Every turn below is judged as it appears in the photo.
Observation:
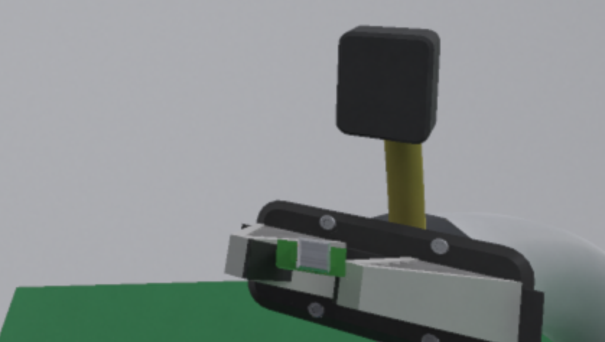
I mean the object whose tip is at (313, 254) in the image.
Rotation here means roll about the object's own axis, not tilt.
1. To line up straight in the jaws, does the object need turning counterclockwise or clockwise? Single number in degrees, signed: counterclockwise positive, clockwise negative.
-5

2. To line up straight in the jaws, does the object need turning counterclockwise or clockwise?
clockwise
